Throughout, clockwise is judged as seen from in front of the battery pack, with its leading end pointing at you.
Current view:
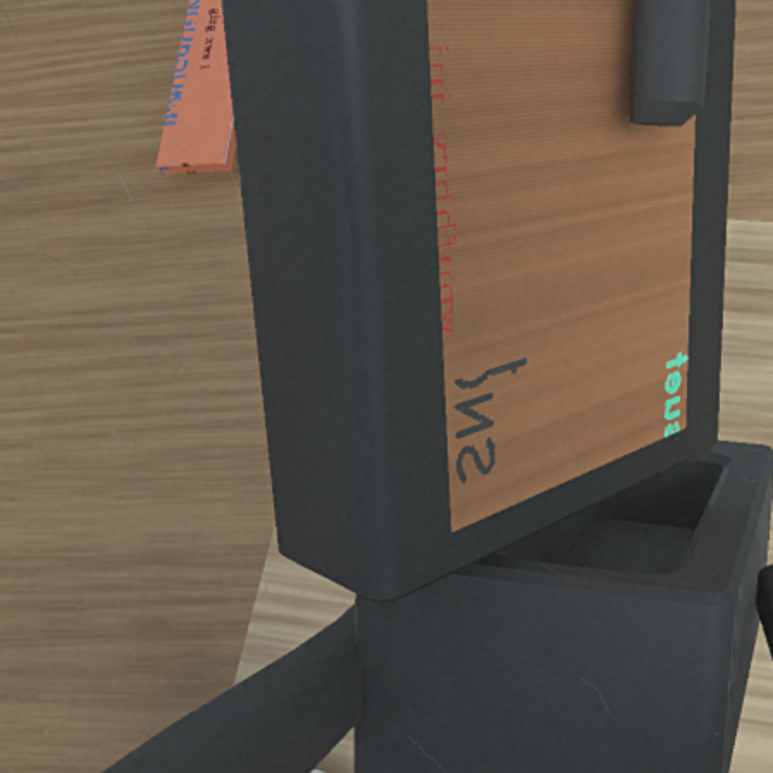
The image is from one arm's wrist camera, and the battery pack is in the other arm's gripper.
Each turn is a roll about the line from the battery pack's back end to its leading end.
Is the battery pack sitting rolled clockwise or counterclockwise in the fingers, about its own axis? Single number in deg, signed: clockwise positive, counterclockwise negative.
-28
